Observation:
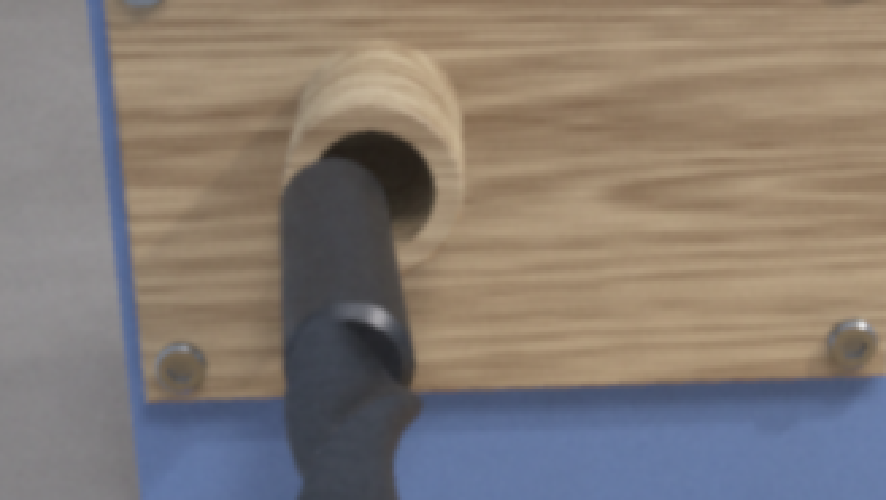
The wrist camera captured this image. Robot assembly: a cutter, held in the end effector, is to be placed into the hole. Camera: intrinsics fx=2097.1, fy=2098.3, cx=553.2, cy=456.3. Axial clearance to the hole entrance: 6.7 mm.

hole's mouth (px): (372, 191)
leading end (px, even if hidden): (333, 207)
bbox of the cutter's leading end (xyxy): [290, 166, 376, 248]
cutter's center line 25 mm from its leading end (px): (340, 278)
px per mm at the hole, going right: 8.6
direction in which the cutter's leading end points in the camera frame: [-0.13, -0.40, 0.91]
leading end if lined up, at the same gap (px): (370, 208)
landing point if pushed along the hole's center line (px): (336, 191)
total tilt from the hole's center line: 5 degrees
